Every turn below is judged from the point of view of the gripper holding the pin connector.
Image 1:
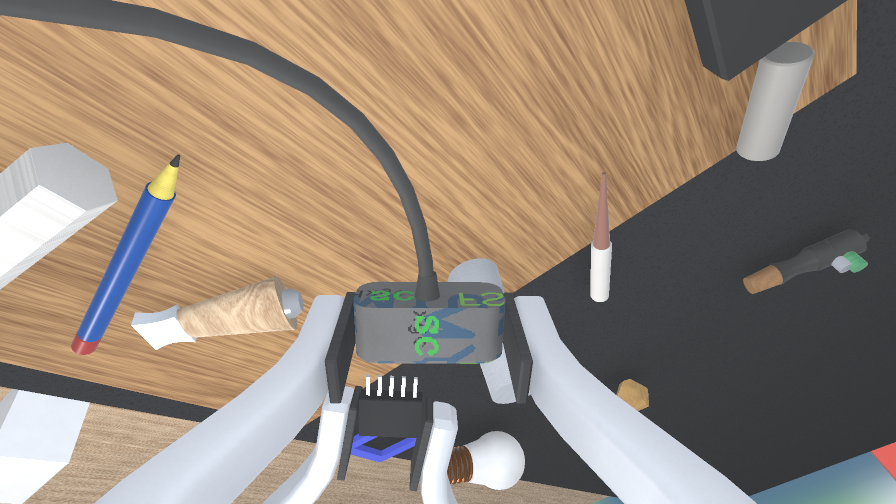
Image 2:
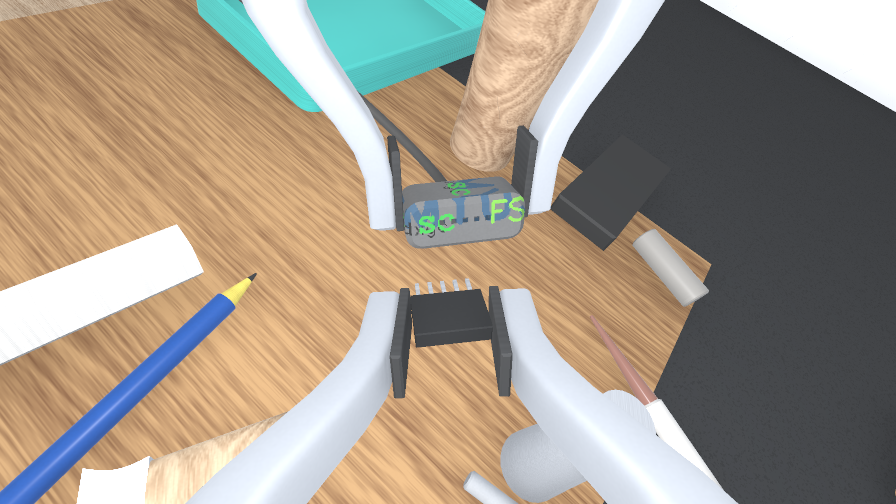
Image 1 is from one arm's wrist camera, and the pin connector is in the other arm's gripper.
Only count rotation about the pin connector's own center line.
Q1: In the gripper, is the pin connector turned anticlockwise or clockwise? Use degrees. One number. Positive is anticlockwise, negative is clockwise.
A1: -1
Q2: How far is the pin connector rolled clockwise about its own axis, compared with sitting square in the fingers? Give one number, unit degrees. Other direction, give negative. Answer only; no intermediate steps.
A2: +1
